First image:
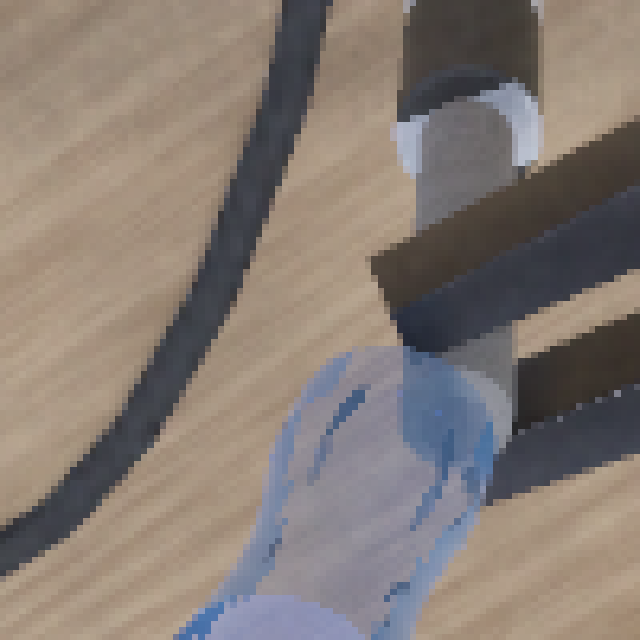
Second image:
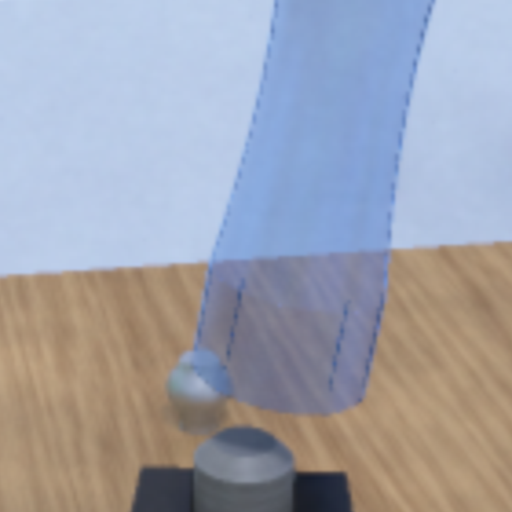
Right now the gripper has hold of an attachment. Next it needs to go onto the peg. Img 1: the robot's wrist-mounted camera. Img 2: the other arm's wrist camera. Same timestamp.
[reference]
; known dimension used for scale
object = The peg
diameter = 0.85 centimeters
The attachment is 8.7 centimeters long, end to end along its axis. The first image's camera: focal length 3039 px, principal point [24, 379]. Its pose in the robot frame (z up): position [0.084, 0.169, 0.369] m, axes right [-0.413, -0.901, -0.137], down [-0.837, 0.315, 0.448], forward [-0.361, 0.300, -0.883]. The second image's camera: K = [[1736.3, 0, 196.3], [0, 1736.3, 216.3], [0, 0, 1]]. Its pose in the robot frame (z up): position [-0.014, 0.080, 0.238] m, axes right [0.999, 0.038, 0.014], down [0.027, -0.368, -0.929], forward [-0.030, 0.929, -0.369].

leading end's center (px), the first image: [392, 440]
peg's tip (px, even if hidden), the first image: [455, 429]
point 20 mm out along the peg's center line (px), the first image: [449, 564]
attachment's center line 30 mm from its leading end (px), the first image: [321, 606]
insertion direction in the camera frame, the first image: [0.14, -0.45, 0.88]
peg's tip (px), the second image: [244, 441]
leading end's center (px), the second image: [277, 378]
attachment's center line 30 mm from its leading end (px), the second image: [345, 38]
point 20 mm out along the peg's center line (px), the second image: [250, 220]
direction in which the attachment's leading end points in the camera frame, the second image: [-0.17, 0.94, 0.30]
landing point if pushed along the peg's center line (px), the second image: [276, 421]
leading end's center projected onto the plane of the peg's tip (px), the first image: [394, 414]
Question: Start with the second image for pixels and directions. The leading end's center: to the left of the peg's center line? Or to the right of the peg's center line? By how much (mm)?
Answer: right, 3 mm
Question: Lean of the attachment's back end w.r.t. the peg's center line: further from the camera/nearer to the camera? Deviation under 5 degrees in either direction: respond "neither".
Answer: neither
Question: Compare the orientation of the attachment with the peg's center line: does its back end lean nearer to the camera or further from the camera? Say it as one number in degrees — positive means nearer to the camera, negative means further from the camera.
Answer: -4
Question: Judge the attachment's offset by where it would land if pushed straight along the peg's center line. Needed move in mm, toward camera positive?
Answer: 4 mm
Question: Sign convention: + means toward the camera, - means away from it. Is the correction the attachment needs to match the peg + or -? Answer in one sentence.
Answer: The correction is +.
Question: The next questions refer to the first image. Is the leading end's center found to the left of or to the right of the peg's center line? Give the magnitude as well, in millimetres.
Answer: left, 5 mm
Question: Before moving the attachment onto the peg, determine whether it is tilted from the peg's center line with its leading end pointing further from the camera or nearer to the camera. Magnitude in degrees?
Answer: further, 7 degrees
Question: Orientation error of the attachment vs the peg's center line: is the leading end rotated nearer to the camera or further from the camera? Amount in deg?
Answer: further, 7 degrees
